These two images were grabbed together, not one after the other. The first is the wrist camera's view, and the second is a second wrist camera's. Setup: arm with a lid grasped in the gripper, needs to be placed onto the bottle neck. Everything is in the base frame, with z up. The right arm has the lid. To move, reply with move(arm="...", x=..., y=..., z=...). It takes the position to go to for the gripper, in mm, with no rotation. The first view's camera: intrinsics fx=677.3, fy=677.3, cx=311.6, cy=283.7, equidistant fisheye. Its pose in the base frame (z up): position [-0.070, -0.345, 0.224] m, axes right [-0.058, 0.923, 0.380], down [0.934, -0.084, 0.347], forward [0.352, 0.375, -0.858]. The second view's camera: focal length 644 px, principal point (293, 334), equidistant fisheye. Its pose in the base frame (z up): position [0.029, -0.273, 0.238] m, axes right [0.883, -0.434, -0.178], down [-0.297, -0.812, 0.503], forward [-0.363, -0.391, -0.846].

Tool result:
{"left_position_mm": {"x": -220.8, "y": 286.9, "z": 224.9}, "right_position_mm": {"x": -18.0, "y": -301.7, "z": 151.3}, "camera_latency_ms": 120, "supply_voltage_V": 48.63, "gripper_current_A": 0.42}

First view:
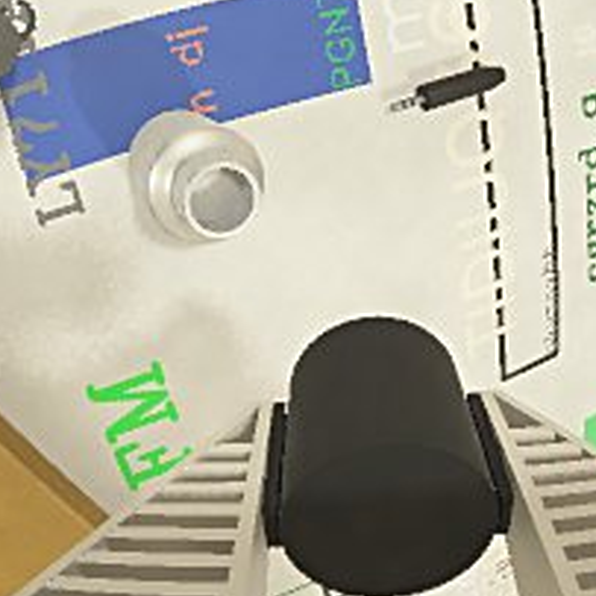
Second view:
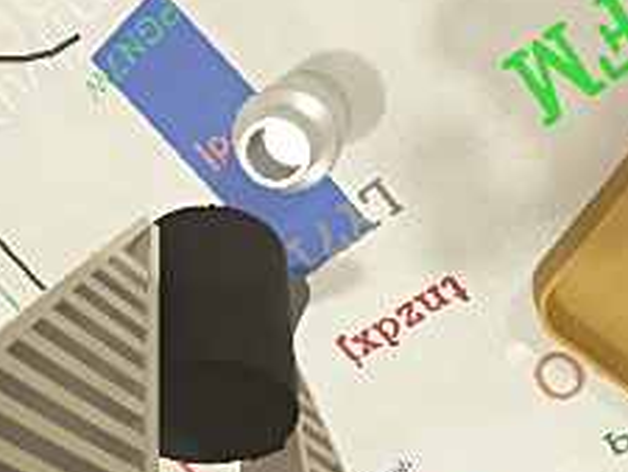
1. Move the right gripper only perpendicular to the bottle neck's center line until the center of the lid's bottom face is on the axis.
move(arm="right", x=-26.3, y=-301.8, z=151.3)

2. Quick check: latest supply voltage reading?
48.63 V
